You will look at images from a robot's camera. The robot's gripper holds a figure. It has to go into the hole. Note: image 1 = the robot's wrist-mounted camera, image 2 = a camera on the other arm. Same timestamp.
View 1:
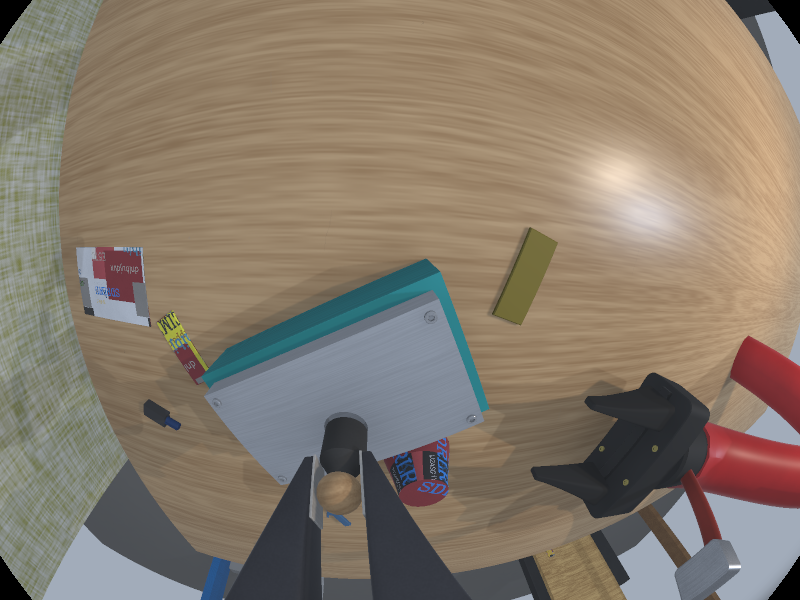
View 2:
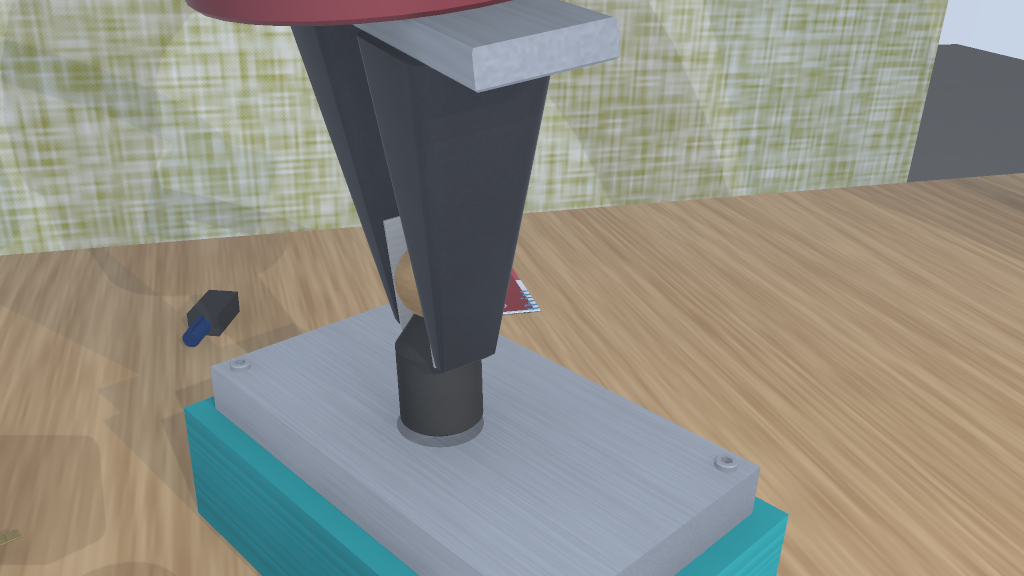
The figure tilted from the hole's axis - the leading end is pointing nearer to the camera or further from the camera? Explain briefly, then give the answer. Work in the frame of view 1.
Leading end at x=346, y=431
30 mm back along its center line: x=340, y=483
If it were straight, that would be at x=342, y=482
The difference has a component of 2.1 px further from the camera
At about 1.48 px/mm, that's 2.1 / 1.48 = 1.4 mm
Its back end leans asin(1.4 / 30) = 3° that way, so its leading end points nearer to the camera
Answer: Nearer
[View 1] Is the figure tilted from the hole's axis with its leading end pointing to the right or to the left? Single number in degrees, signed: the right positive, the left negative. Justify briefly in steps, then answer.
Leading end at x=346, y=431
30 mm back along its center line: x=340, y=483
If it were straight, that would be at x=342, y=482
The difference has a component of 1.6 px to the left
At about 2.62 px/mm, that's 1.6 / 2.62 = 0.6 mm
Its back end leans asin(0.6 / 30) = 1° that way, so its leading end points to the right
Answer: 1
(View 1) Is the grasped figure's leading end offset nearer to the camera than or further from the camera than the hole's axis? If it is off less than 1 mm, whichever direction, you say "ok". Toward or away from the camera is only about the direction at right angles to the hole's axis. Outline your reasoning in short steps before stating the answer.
View 1: leading end at x=346, y=431, hole at x=345, y=428
View 2: leading end at x=442, y=414, hole at x=440, y=422
Let g be the gap along the axis, d the offset away from view 1's camera, and s the offset to the right in view 1
s ≈ 0.4 mm
In view 1 it looks 1.4 mm out along the axis: 0.67 g + 0.74 d = 1.4
In view 2 it looks 1.8 mm out along the axis: 0.84 g - 0.08 d - 0.54 s = 1.8
Solving: g = 2.4 mm, d = -0.3 mm
Answer: ok
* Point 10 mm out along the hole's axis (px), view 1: x=344, y=443
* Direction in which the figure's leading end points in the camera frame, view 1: [-0.06, -0.34, 0.94]
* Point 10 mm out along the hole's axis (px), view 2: x=440, y=385
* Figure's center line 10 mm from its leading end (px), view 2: x=439, y=377
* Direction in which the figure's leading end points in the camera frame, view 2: [0.02, 0.91, 0.41]
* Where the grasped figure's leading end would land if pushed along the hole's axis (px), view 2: x=442, y=422
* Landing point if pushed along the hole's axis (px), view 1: x=346, y=428
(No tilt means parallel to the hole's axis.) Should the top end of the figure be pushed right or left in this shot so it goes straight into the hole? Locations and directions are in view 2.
Right.
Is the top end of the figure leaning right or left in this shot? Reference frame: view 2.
Left.
